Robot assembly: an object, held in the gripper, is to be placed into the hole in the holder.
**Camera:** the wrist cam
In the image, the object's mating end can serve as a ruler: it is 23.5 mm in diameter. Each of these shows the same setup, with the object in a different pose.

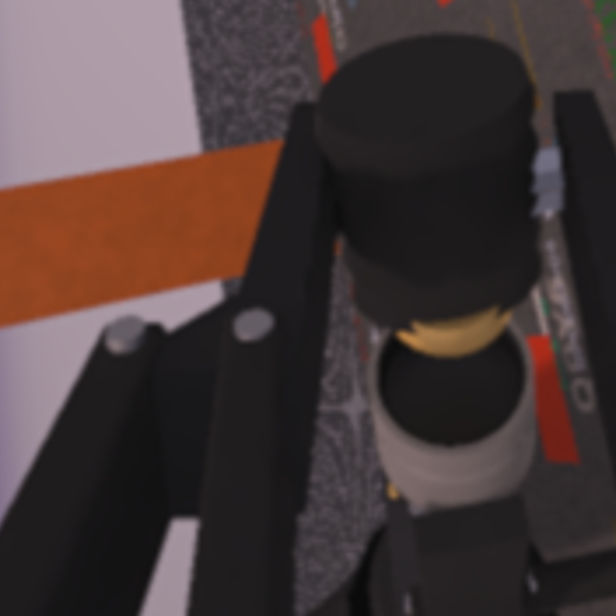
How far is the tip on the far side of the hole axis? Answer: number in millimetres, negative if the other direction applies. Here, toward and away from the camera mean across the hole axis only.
1.2
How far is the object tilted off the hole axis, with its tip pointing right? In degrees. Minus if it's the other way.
1
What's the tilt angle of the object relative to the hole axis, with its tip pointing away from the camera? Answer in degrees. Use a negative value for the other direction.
4
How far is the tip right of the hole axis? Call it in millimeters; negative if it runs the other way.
0.9
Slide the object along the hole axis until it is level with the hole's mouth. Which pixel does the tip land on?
(455, 363)
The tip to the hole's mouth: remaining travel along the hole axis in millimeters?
22.4 mm

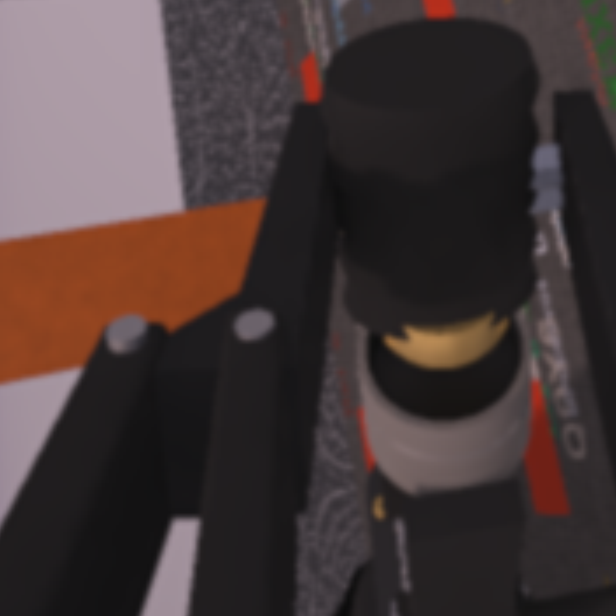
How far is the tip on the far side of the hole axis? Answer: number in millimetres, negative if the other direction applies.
0.0
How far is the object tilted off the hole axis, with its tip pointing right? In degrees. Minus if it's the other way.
0
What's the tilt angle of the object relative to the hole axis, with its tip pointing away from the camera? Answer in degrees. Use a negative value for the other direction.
0
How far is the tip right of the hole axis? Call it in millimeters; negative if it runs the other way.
0.0
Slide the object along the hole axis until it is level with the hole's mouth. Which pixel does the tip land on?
(444, 344)
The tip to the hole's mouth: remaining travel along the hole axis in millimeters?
10.2 mm

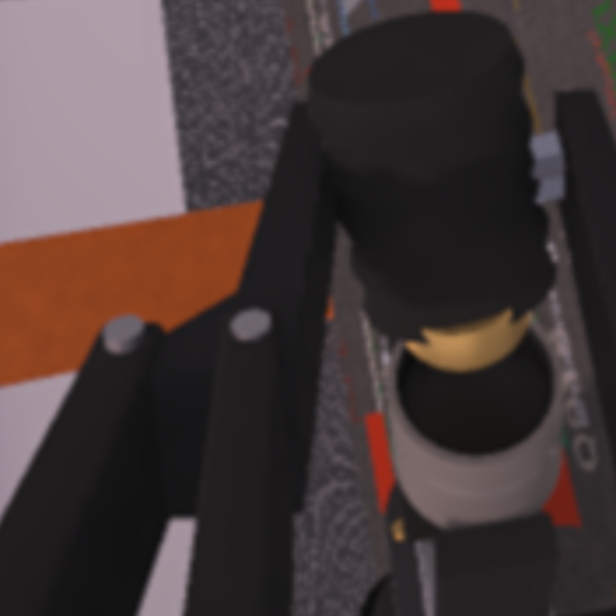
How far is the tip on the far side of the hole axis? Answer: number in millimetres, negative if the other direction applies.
3.0
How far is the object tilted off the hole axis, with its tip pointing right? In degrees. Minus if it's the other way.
7
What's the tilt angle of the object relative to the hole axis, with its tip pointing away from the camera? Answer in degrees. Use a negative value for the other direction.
-2
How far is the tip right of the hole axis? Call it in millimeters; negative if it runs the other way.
-1.3
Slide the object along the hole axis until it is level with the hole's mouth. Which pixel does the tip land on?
(467, 360)
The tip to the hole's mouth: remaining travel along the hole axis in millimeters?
13.9 mm

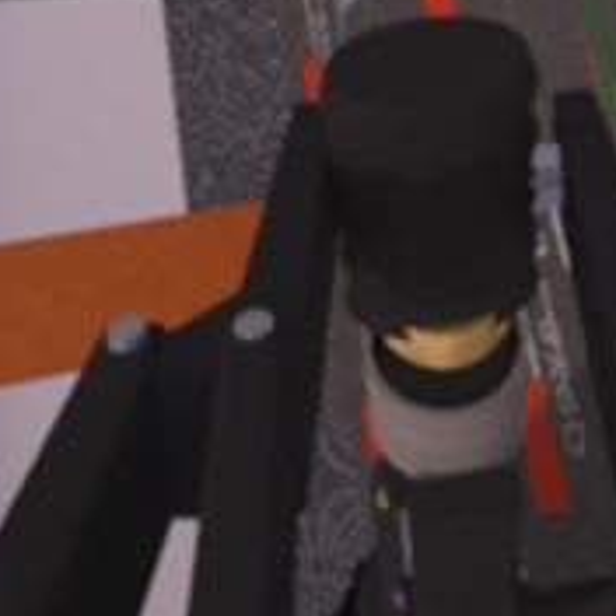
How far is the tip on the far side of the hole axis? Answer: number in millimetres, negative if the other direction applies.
-7.6
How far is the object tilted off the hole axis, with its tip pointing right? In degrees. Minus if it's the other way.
0
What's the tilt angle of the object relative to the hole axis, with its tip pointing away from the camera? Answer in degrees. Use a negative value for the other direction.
0
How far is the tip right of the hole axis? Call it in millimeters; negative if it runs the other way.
0.1
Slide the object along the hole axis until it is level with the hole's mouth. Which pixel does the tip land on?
(447, 374)
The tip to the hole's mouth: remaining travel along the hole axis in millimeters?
18.7 mm

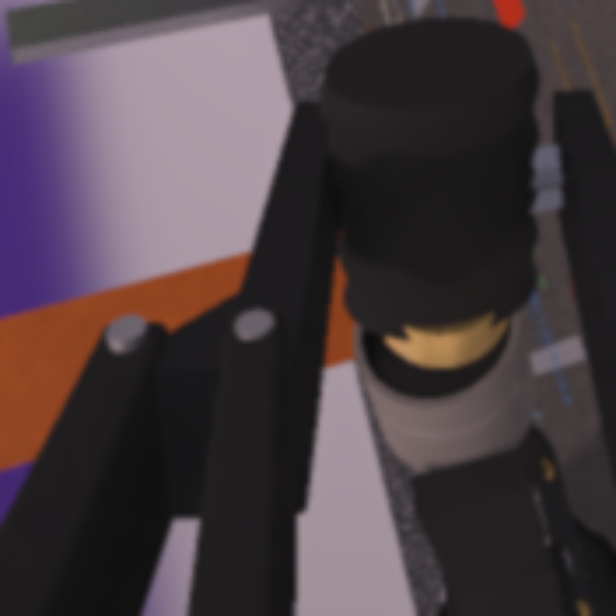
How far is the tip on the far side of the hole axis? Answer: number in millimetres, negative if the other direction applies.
-6.7
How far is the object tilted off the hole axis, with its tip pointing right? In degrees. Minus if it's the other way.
-8
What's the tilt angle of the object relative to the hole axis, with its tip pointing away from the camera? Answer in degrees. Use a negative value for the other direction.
2
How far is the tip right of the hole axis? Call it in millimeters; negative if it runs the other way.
2.0
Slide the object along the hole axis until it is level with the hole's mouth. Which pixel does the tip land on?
(455, 353)
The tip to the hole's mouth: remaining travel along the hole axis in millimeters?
12.8 mm

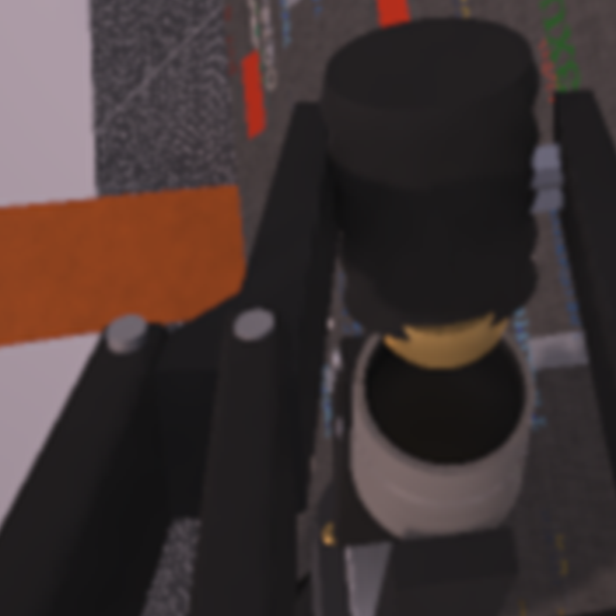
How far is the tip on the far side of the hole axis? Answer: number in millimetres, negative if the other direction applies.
7.6
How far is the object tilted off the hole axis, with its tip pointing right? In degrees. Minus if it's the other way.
5
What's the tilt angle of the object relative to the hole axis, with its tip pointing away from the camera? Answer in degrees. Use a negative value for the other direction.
1
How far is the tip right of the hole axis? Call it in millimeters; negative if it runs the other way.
-1.8
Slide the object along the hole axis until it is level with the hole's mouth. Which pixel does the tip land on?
(438, 343)
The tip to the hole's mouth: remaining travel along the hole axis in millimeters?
9.8 mm

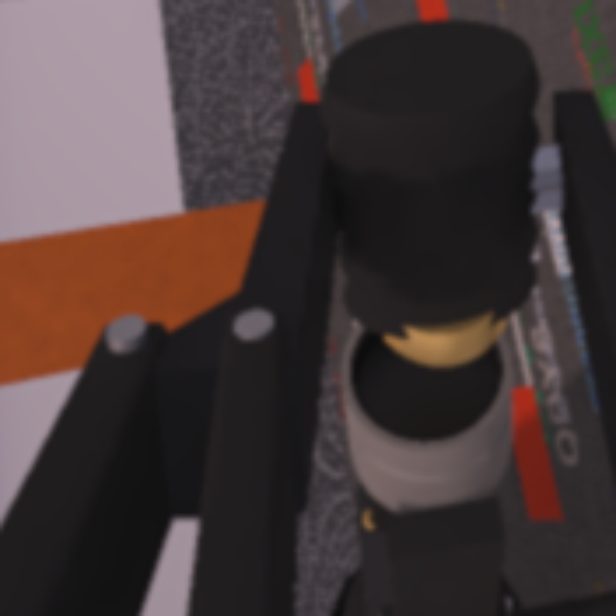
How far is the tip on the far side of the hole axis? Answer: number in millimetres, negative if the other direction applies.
-0.6
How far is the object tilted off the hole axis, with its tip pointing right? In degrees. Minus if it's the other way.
0
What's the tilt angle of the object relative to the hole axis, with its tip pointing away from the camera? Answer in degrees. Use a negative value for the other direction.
1
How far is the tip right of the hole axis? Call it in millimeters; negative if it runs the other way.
3.5
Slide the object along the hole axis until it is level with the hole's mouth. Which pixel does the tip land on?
(445, 367)
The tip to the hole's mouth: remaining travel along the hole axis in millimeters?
17.7 mm

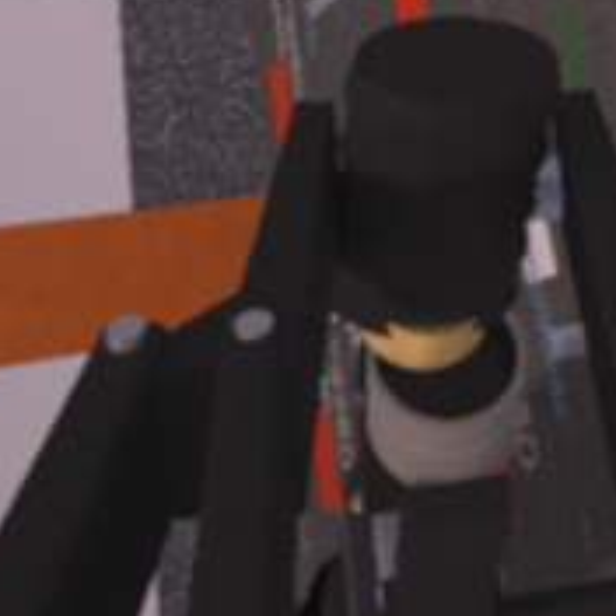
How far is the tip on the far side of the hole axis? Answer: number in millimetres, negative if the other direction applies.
-12.7
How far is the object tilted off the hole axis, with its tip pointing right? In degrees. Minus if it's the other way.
-5
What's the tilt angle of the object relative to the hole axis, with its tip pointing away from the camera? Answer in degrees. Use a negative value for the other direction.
-1
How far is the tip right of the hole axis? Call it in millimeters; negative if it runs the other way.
-5.3
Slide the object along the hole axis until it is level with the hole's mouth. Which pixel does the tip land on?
(416, 410)
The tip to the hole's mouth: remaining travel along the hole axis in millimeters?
29.2 mm
